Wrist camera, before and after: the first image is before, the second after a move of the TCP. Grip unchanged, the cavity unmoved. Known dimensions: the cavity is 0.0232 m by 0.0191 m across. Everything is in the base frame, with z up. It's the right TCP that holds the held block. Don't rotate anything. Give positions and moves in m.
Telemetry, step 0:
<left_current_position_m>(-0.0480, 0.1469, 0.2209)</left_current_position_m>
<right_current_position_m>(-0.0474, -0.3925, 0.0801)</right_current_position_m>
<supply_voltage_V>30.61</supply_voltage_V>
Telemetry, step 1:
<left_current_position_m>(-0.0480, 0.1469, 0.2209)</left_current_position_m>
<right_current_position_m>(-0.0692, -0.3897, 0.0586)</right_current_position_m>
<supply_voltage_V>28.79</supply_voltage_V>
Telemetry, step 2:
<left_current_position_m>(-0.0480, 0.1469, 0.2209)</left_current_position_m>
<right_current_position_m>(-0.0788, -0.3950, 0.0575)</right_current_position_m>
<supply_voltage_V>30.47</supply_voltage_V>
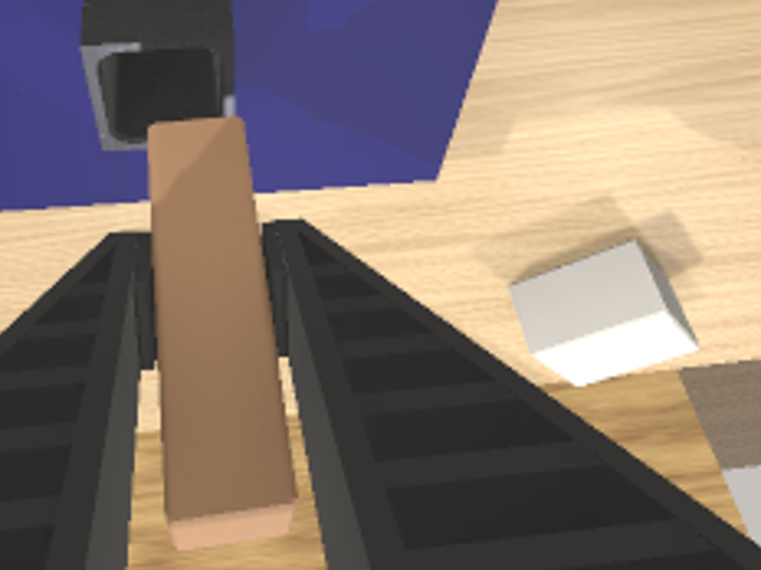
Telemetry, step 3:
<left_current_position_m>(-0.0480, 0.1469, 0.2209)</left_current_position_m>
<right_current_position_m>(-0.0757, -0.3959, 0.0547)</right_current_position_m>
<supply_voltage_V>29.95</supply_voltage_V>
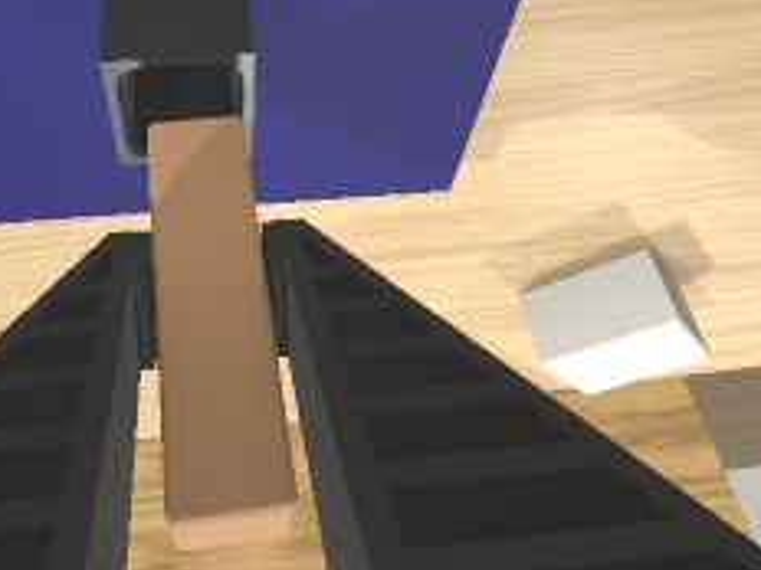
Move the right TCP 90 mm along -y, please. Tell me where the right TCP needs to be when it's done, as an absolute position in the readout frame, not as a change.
(-0.0757, -0.4859, 0.0547)

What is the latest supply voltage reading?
29.95 V

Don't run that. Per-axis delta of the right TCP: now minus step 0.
(-0.0283, -0.0034, -0.0254)
